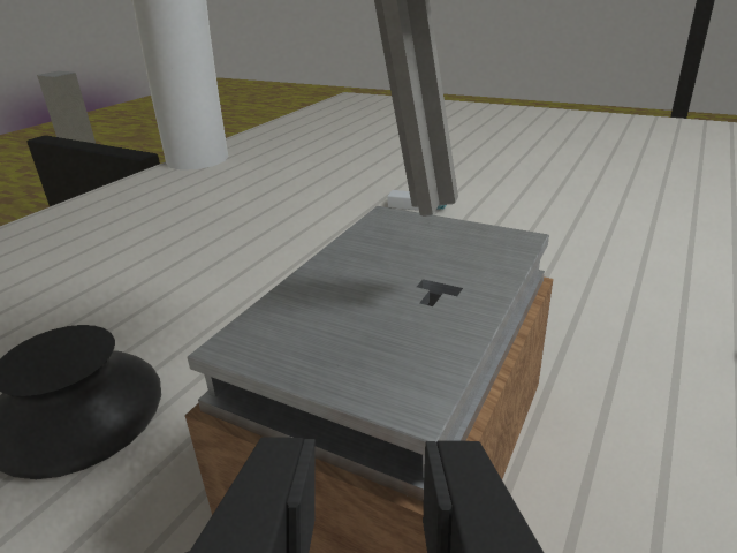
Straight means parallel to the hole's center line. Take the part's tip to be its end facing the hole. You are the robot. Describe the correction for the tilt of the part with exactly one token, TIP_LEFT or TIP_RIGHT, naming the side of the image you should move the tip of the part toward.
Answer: TIP_LEFT
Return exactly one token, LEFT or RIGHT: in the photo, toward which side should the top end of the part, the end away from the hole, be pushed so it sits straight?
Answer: RIGHT
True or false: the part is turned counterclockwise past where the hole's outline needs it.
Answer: True
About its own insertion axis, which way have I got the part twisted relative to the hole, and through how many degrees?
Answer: Counterclockwise, through 9.1 degrees.
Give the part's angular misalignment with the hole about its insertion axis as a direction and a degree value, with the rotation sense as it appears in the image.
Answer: anticlockwise 9.1 deg
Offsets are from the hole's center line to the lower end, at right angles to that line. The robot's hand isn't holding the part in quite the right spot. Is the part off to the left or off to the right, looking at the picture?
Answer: It's off to the left.
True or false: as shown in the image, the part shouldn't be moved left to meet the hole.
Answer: True
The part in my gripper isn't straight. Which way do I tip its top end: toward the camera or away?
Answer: Toward the camera.
